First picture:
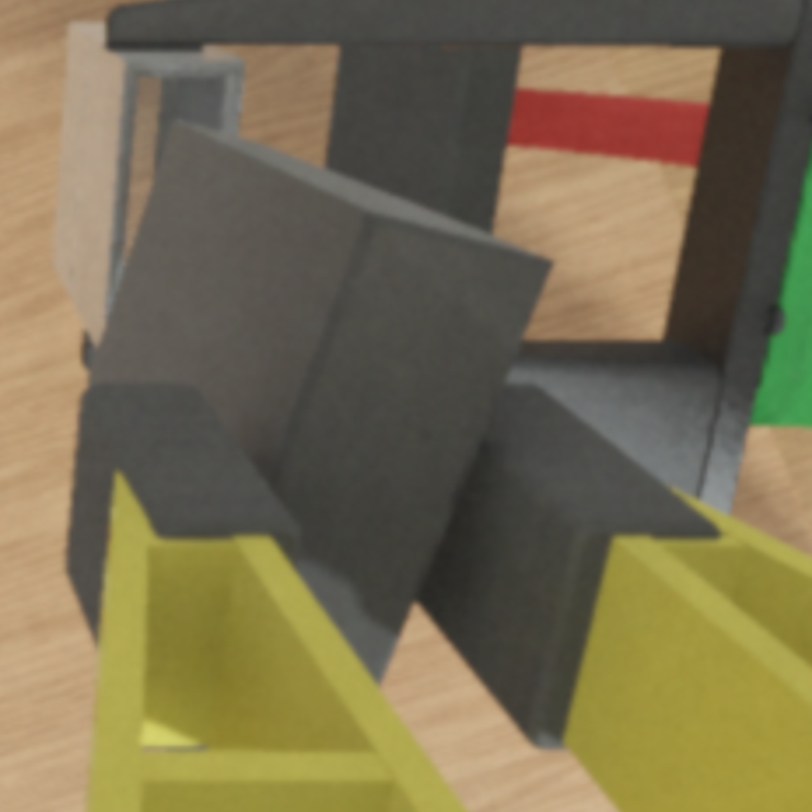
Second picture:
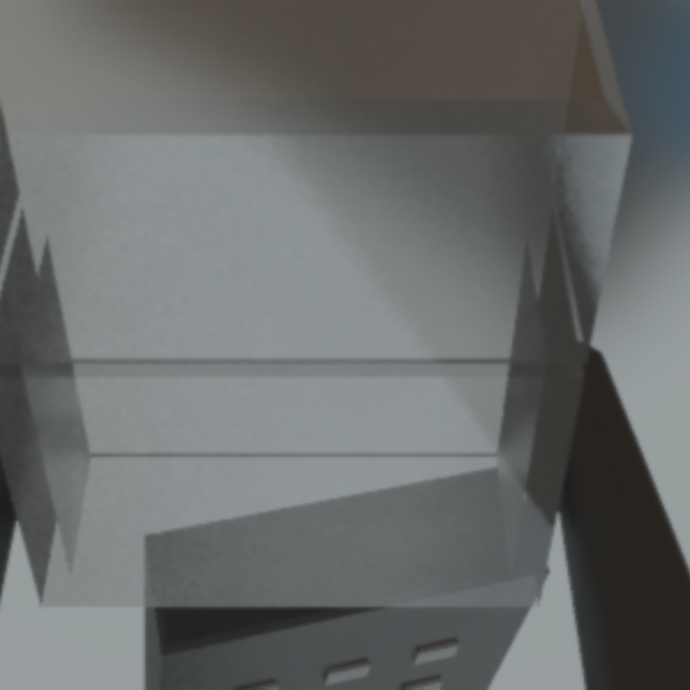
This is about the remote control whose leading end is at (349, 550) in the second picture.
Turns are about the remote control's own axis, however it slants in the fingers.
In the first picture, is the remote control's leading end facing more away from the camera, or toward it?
away
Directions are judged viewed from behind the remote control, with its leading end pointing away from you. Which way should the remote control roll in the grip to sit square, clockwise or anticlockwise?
anticlockwise
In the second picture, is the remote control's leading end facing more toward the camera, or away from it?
toward
